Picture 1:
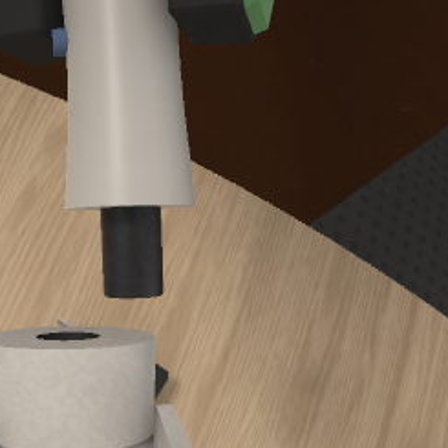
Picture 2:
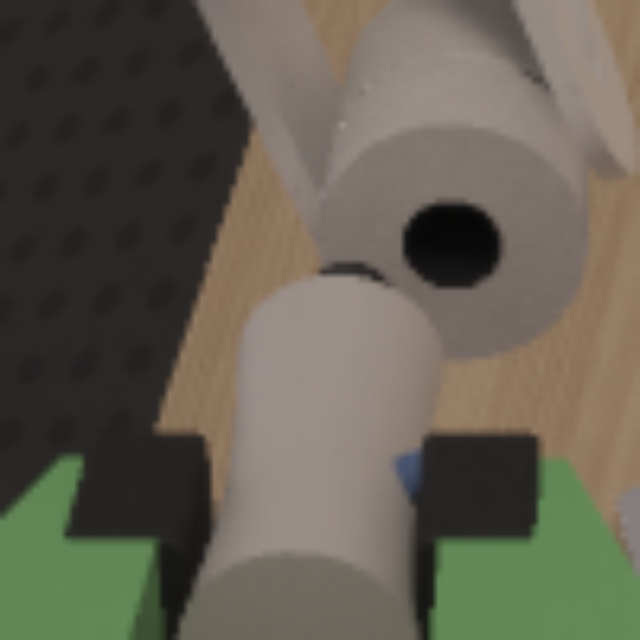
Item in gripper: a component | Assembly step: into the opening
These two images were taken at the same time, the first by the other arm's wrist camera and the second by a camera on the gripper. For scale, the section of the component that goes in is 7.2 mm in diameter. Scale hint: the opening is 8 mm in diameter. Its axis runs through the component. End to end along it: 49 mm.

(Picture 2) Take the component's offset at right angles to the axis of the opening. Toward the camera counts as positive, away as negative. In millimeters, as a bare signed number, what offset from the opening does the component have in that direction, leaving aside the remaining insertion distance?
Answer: -3.4
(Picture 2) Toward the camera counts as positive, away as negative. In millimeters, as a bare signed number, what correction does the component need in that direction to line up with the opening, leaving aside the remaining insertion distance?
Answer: 3.4
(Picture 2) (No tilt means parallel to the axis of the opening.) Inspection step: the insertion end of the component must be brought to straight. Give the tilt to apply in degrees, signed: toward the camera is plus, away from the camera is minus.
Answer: 3°
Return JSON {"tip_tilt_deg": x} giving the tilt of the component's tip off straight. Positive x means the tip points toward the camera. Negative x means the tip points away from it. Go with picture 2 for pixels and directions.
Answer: {"tip_tilt_deg": -3}
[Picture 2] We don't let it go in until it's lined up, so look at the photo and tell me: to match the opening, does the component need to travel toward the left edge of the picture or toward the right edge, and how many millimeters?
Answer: Toward the right edge, 7.3 mm
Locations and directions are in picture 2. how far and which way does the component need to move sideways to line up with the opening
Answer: 7.3 mm right
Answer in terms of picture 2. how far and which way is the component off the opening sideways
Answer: 7.3 mm left
